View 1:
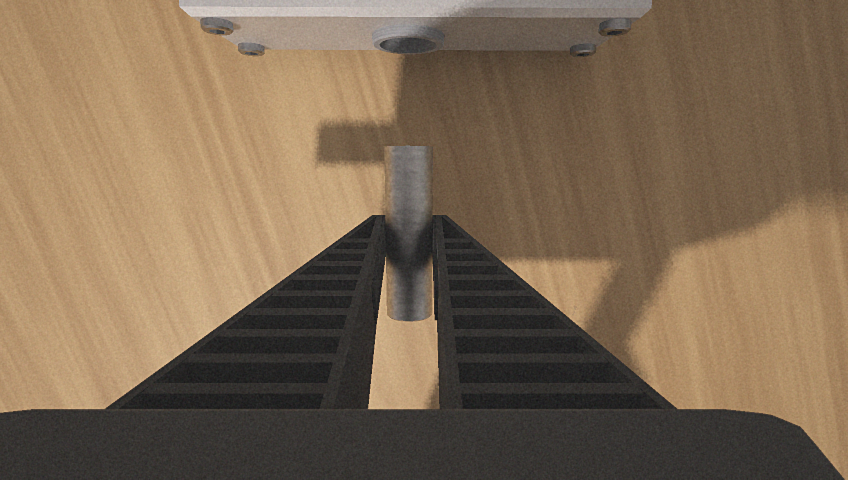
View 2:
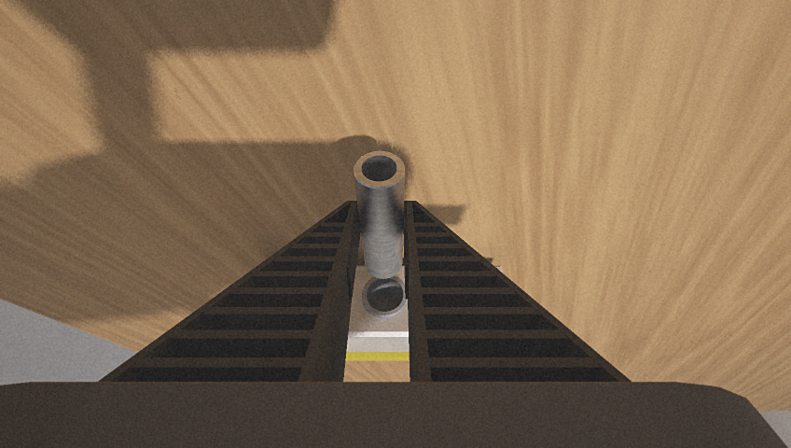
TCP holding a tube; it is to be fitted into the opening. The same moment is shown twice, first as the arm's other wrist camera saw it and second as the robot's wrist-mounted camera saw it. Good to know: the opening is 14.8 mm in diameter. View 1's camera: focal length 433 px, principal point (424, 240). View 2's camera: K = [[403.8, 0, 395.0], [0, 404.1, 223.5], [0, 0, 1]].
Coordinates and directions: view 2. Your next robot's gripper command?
It's lined up and straight, so guide it straight in.
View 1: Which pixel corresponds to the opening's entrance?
(408, 45)
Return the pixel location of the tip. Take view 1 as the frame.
(408, 146)
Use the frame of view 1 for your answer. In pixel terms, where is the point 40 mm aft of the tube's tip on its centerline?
(409, 290)
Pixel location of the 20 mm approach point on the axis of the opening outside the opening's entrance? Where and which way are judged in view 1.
(408, 125)
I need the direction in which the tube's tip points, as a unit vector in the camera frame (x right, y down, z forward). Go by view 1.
[0.00, -0.99, -0.17]
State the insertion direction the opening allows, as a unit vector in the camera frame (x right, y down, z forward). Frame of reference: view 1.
[0.00, -0.99, -0.17]
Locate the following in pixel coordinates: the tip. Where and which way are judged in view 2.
(383, 262)
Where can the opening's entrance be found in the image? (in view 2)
(384, 294)
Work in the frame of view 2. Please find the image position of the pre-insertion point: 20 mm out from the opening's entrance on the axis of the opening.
(383, 269)
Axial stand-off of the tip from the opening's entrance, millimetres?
25.5 mm
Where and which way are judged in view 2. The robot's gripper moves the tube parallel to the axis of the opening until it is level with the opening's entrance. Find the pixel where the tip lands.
(384, 294)
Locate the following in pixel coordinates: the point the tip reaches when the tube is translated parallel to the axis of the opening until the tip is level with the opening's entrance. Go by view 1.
(408, 45)
